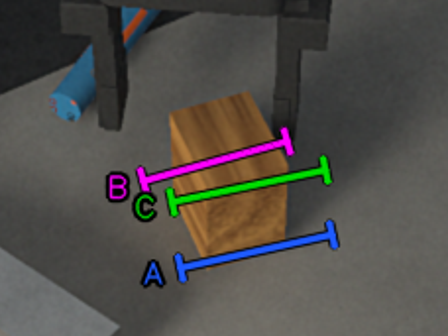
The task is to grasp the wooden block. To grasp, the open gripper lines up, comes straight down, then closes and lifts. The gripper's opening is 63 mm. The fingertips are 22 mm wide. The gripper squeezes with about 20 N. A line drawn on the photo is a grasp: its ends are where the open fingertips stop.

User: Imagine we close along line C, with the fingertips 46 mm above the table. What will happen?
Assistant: It's held firmly, and lifts cleanly.
